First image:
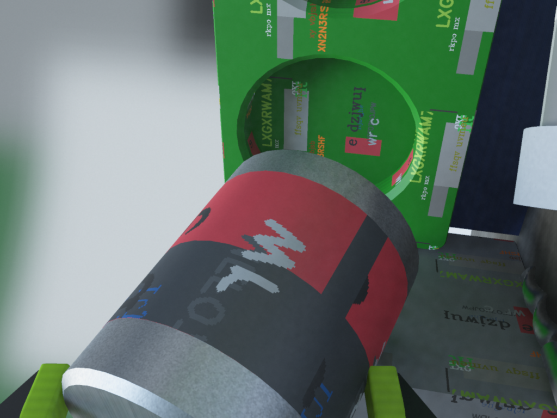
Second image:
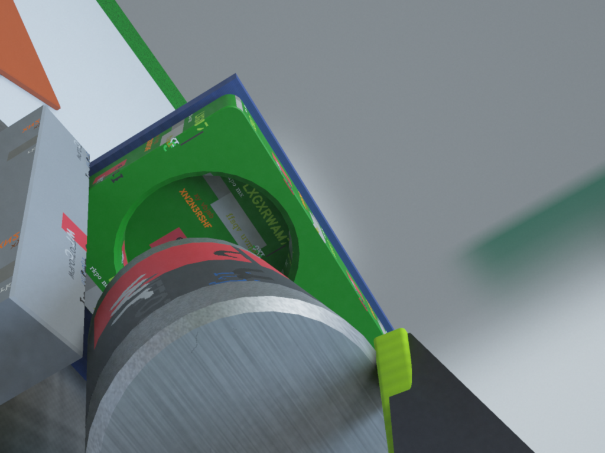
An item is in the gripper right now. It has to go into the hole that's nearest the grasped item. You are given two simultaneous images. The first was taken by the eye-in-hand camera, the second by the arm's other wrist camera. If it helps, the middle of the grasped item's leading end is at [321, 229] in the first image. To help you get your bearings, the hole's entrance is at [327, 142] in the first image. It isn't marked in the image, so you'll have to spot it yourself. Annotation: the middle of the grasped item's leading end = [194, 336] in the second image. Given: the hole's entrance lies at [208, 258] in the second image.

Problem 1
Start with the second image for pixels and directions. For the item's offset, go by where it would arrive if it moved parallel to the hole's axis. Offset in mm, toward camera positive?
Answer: -2.4 mm
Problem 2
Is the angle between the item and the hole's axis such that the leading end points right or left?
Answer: left
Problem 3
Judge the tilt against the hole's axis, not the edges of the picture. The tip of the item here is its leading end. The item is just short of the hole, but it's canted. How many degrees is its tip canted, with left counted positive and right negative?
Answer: +9°
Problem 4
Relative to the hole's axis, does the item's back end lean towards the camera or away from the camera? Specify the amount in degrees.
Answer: towards, 16°
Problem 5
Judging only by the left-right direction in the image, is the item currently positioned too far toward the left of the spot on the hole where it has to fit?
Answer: Yes
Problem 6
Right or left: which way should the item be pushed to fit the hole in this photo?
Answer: It should be pushed to the right.
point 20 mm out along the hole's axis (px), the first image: [318, 179]
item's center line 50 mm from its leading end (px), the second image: [233, 413]
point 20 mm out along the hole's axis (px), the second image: [208, 288]
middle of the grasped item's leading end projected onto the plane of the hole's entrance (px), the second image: [197, 264]
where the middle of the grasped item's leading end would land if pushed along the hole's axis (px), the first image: [340, 143]
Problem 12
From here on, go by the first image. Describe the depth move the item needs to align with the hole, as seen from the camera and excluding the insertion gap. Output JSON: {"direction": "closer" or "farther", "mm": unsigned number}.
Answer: {"direction": "farther", "mm": 0.7}
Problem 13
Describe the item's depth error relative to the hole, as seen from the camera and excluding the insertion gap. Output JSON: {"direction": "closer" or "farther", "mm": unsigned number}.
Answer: {"direction": "closer", "mm": 0.7}
